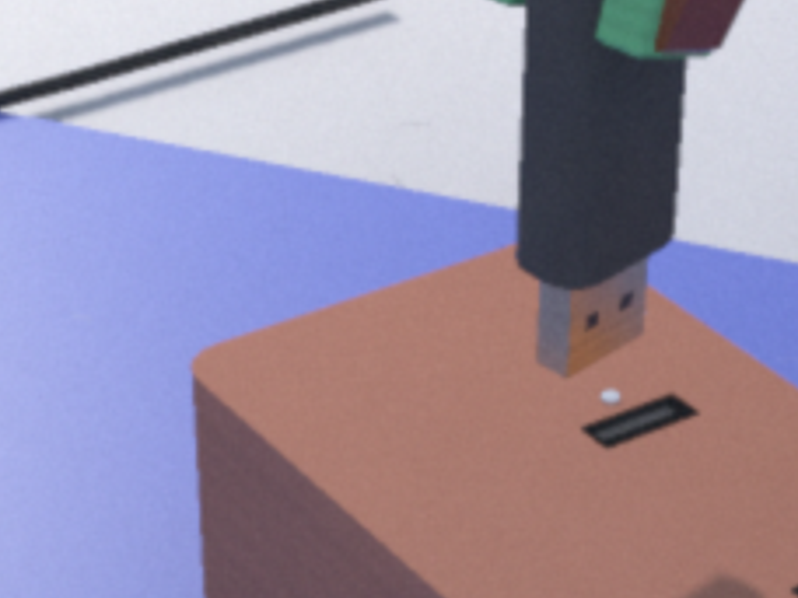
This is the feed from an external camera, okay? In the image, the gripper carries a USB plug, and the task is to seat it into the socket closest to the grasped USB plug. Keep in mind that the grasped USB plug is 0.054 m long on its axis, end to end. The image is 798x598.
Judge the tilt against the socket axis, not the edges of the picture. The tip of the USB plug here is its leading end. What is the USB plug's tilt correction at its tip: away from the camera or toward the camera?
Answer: The tip needs 2° toward the camera.

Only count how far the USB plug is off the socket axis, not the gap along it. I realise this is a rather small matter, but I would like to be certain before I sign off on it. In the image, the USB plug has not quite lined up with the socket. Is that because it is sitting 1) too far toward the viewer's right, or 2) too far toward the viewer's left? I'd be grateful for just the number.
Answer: 2

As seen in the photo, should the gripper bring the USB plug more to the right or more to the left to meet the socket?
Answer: It should bring it more to the right.

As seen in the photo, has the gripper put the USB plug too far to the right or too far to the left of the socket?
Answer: It has put it too far to the left.

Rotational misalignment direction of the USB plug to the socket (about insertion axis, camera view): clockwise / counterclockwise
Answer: counterclockwise

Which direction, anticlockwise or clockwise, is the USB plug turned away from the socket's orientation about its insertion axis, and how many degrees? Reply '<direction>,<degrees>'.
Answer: anticlockwise,13

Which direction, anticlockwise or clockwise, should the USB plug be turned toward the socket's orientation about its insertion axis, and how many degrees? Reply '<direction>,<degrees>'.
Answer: clockwise,13

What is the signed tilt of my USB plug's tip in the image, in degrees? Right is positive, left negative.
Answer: -2°

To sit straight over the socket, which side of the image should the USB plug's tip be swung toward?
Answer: Right

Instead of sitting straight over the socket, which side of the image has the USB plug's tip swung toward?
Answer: Left

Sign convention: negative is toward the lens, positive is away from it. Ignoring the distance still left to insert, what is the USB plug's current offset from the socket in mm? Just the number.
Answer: -9.6

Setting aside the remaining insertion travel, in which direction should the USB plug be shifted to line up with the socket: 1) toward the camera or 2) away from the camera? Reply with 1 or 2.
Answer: 2

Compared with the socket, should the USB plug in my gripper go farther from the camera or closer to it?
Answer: It should go farther from the camera.
